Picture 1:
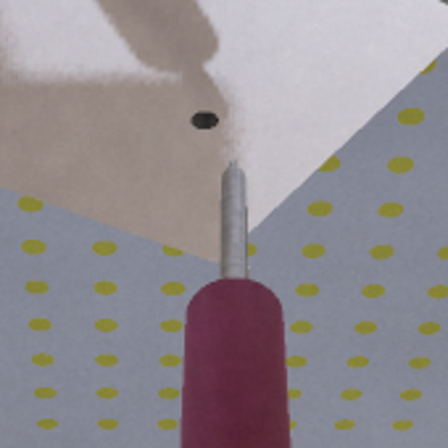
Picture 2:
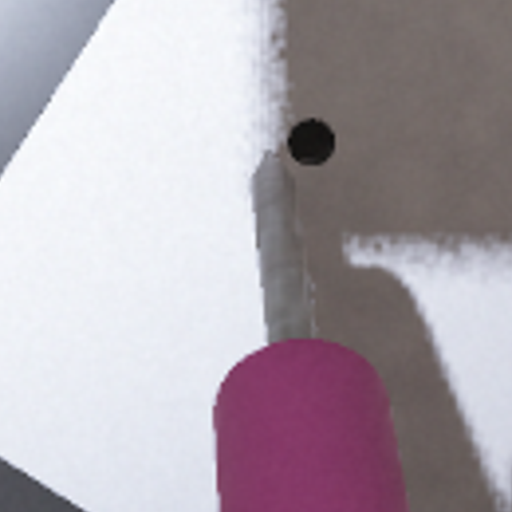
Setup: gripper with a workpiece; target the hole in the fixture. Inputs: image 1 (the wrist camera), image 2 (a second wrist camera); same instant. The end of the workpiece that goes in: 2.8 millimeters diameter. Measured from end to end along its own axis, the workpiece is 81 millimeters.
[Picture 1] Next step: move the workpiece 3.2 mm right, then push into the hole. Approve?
No. That move goes the wrong way. Swing the workpiece's back end 21° away from the camera, pivoting on its tip. Move the workpiece 3.2 mm left. Then push it straight in.
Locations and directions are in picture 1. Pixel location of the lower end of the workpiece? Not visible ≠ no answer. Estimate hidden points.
(233, 160)
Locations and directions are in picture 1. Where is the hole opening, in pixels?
(204, 120)
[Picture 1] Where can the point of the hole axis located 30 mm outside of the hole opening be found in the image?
(205, 343)
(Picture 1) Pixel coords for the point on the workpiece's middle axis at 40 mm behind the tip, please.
(235, 383)
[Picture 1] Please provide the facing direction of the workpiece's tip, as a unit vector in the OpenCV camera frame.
[-0.04, -0.46, 0.89]
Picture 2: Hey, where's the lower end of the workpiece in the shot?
(268, 152)
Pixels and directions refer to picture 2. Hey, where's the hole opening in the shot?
(311, 142)
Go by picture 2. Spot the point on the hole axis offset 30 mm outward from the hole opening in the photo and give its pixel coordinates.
(353, 199)
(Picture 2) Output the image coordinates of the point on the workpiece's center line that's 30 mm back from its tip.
(301, 411)
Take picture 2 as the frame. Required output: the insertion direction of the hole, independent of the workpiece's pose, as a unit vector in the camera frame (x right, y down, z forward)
[0.03, -0.14, 0.99]
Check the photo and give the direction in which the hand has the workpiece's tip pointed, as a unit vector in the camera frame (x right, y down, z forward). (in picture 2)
[0.01, -0.49, 0.87]
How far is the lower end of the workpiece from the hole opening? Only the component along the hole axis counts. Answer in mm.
6.1 mm
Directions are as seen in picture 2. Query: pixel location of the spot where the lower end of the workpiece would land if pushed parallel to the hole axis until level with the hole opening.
(263, 143)
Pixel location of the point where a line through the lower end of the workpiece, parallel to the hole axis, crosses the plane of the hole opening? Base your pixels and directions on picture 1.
(232, 119)
